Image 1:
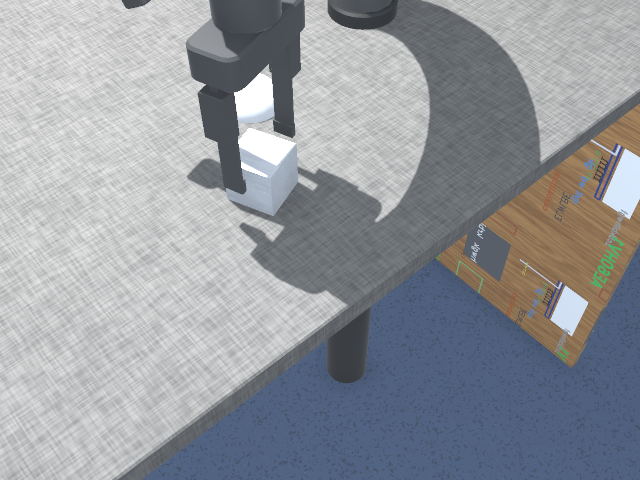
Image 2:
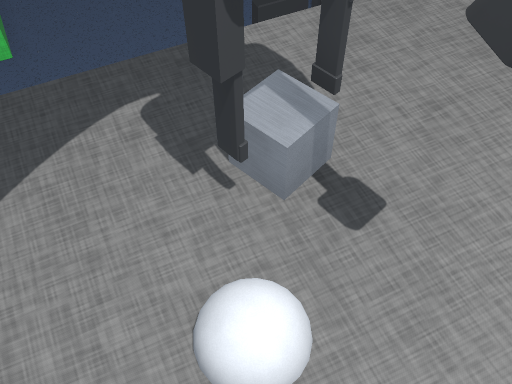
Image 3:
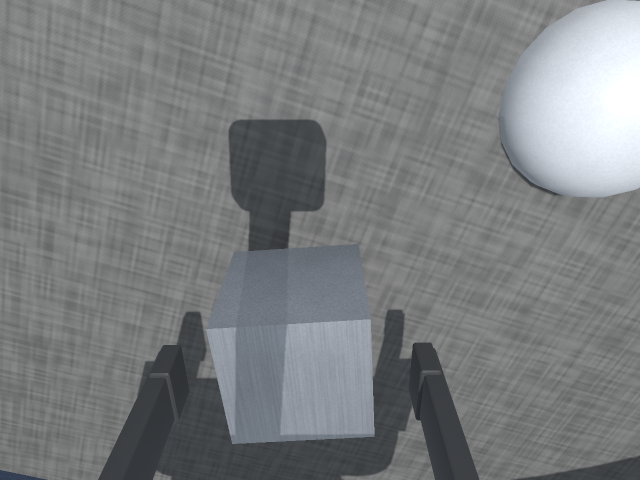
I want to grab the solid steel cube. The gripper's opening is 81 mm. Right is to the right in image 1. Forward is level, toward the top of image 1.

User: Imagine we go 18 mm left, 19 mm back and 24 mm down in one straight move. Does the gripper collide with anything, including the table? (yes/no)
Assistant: yes
